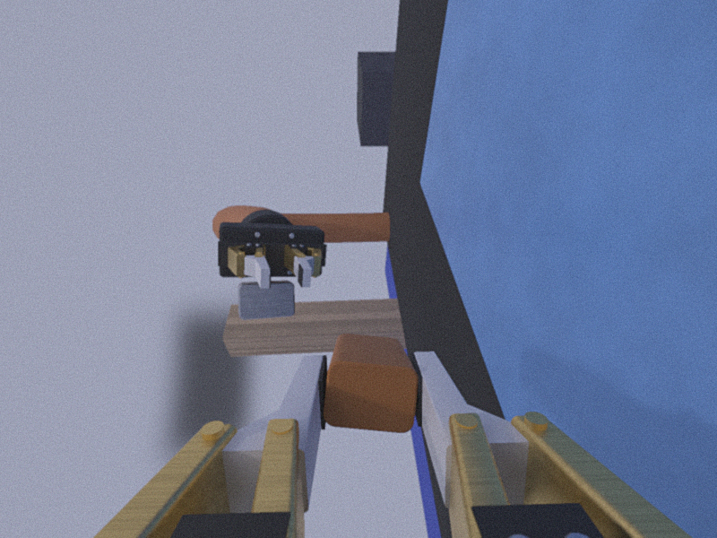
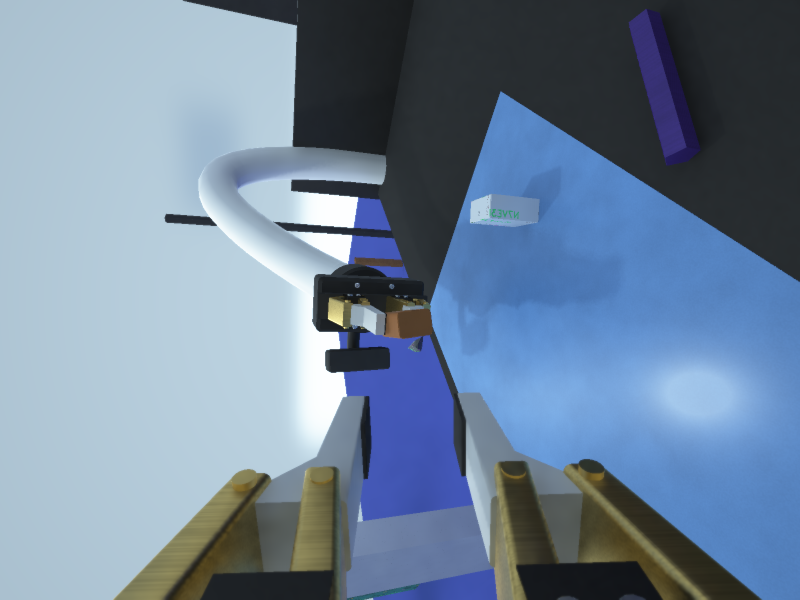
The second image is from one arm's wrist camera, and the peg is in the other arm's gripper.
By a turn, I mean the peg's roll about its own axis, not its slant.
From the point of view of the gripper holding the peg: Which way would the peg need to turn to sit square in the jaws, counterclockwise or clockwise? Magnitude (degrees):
7 degrees counterclockwise
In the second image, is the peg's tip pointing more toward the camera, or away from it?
Toward
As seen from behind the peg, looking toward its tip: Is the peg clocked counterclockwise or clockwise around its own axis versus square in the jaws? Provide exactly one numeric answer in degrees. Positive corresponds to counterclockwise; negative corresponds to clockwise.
-7
